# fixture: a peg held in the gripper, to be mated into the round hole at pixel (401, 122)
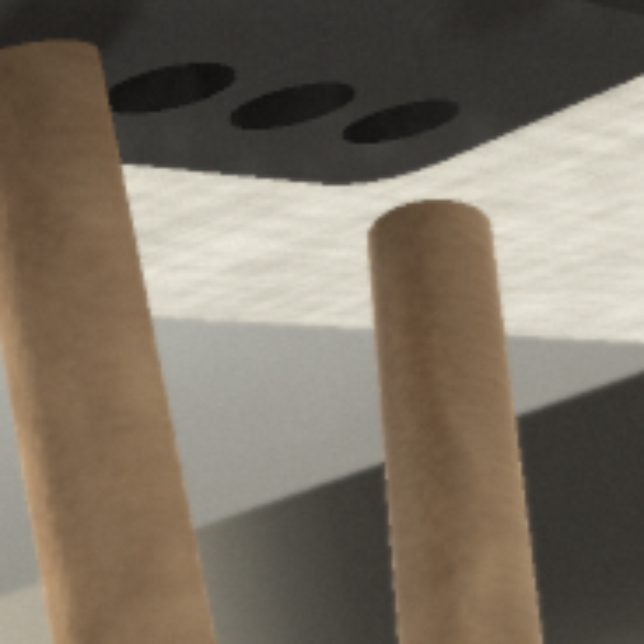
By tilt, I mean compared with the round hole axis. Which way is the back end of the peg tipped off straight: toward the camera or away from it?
The back end is tipped toward the camera.

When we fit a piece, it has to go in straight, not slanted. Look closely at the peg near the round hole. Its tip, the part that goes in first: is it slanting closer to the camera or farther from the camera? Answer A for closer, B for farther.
B

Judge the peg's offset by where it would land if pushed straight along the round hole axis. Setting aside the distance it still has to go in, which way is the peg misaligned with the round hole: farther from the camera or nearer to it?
Nearer

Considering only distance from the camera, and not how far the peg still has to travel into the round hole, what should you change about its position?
Move it farther from the camera

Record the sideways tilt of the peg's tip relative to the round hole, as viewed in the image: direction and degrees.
Right, 7°
